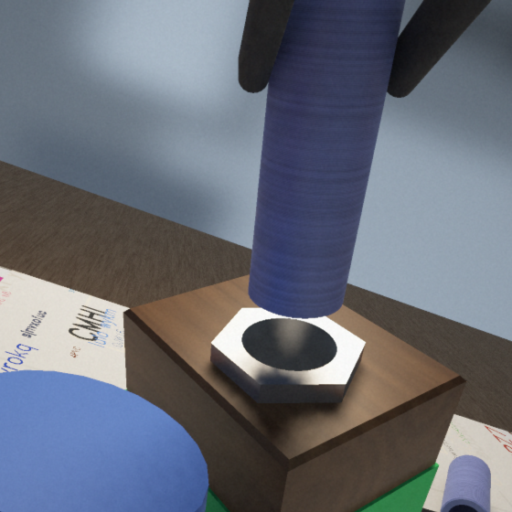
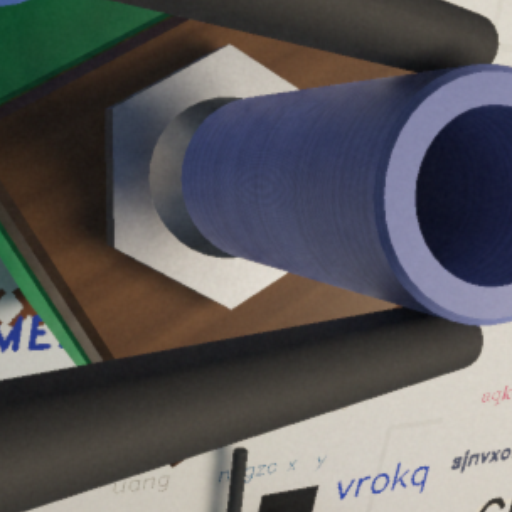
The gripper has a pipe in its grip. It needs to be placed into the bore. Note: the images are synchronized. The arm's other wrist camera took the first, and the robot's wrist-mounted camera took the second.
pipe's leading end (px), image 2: (262, 179)
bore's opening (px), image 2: (230, 178)
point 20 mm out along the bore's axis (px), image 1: (297, 285)
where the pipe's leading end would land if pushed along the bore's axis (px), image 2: (233, 176)
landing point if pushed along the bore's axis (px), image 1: (288, 341)
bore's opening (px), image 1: (289, 342)
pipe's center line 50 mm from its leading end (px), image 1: (322, 114)
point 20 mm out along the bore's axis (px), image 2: (266, 180)
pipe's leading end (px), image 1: (295, 294)
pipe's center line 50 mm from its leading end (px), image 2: (390, 188)
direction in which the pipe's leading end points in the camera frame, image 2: [-0.46, -0.07, 0.89]
